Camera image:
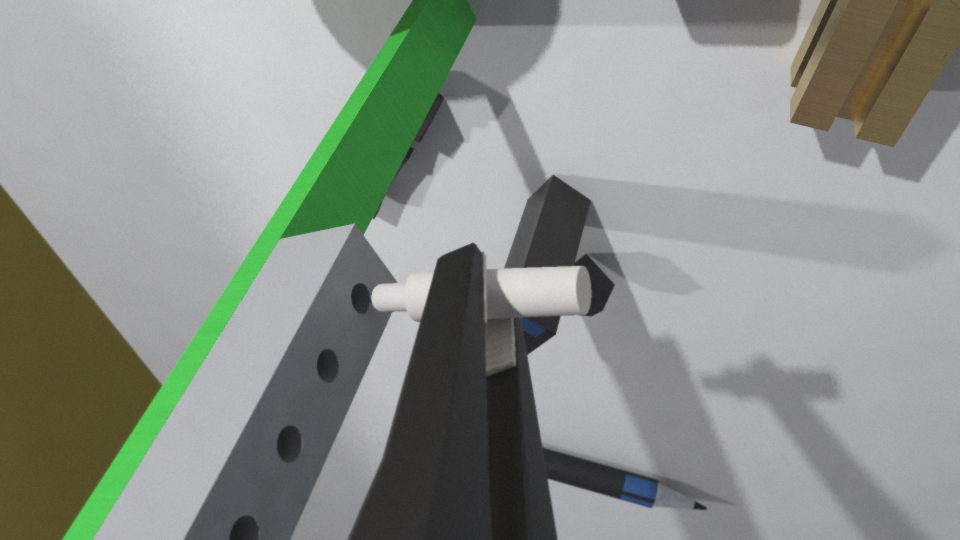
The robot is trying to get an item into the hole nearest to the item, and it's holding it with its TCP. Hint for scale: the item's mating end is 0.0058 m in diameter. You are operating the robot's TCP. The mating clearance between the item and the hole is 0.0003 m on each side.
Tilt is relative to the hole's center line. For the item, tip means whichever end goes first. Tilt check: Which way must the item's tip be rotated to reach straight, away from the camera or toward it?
The tip must be rotated 4° away from the camera.

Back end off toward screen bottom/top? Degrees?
Toward screen bottom, 5°

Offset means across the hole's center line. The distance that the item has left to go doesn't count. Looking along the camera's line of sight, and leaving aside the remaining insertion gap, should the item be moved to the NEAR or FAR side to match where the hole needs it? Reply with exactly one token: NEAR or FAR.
NEAR

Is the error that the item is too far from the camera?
Yes

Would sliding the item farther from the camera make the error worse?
Yes
